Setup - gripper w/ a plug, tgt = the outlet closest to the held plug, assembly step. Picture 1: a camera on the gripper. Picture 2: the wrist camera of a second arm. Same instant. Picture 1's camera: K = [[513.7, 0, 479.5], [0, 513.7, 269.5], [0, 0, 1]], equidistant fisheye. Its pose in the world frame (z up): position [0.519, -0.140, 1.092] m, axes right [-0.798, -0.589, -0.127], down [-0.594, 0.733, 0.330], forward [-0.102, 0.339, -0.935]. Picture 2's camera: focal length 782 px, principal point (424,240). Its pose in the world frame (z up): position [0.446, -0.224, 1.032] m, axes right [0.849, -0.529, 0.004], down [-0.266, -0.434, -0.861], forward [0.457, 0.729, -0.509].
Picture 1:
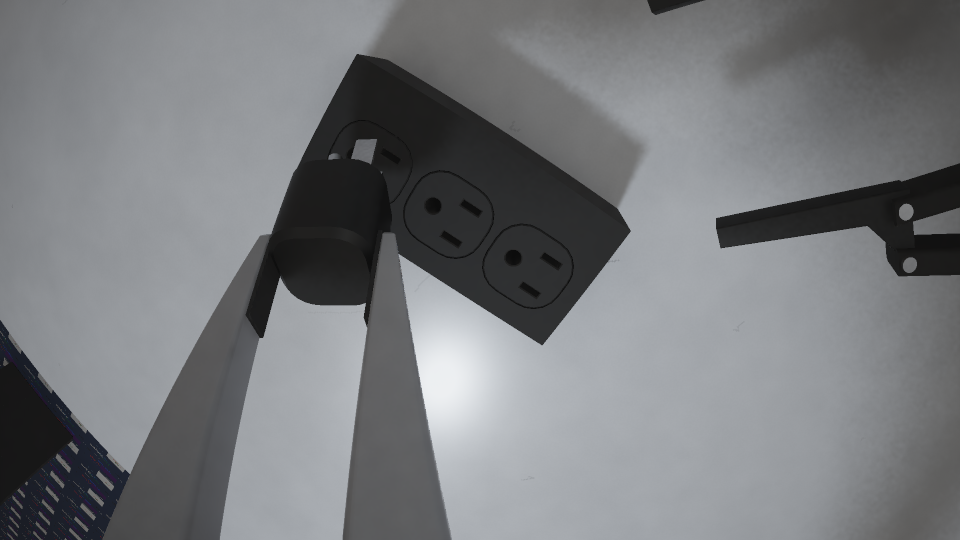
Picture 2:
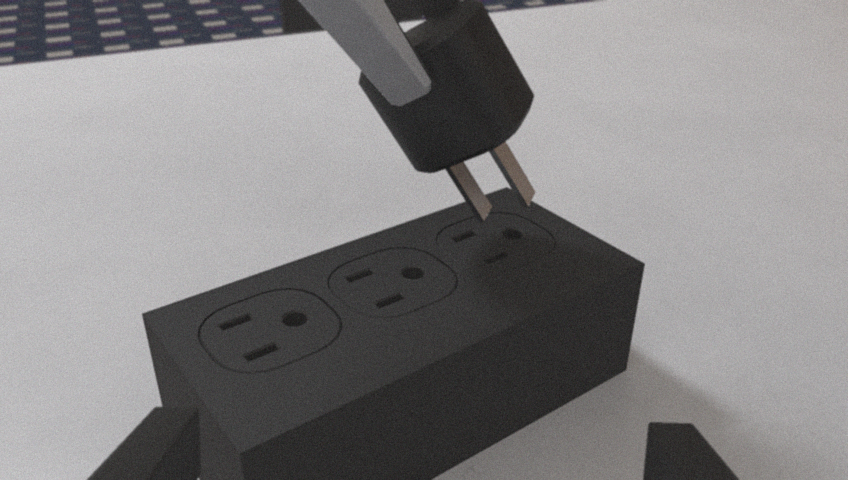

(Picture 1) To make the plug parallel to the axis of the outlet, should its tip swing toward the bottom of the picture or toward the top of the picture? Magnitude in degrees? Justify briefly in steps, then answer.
Tip at (354,157)
30 mm back along its center line: (335,228)
If it were straight, that would be at (312,172)
The difference has a component of 60.7 px toward the bottom of the picture
At about 3.8 px/mm, that's 60.7 / 3.8 = 16.0 mm
Its tail end leans asin(16.0 / 30) = 32° that way, so its tip points toward the top of the picture
Final answer: 32 degrees down
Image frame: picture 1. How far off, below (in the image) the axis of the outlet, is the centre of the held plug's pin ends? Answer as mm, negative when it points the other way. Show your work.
Tip at (354,157), outlet at (368,164)
Gap along the axis ≈ 13.3 mm
Pushed straight in, it lands at (368,152)
Its miss has a component of 11.0 px toward the top of the picture
Scale that way ≈ 2.97 px/mm
Offset = 11.0 / 2.97 = 3.7 mm
Final answer: -3.7
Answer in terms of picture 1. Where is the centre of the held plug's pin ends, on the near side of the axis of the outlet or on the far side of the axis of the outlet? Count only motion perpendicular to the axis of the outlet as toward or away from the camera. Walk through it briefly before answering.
Picture 1: tip at (354,157), outlet at (368,164)
Picture 2: tip at (513,197), outlet at (495,240)
Let g be the gap along the axis, d the offset away from picture 1's camera, and s the offset downward in picture 1
s ≈ -3.7 mm
In picture 1 it looks 3.3 mm out along the axis: 0.36 g + 0.93 d + 0.03 s = 3.3
In picture 2 it looks 10.8 mm out along the axis: 0.86 g + 0.51 d - 0.03 s = 10.8
Solving: g = 13.3 mm, d = -1.5 mm
Final answer: Near side
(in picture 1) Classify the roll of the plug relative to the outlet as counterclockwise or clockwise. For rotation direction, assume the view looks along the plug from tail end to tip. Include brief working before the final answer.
Across its tip, its midline runs from (328,158) to (380,156)
Matched to the outlet, that would run from (329,148) to (378,167)
So it's rolled about 30° counterclockwise
Final answer: Counterclockwise
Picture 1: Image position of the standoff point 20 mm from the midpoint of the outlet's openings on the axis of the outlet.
(346,173)
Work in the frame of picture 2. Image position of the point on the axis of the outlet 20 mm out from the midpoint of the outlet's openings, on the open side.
(499,169)
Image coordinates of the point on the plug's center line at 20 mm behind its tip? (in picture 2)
(472,130)
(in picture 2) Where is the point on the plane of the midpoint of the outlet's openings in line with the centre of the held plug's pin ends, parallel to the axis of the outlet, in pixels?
(510,243)
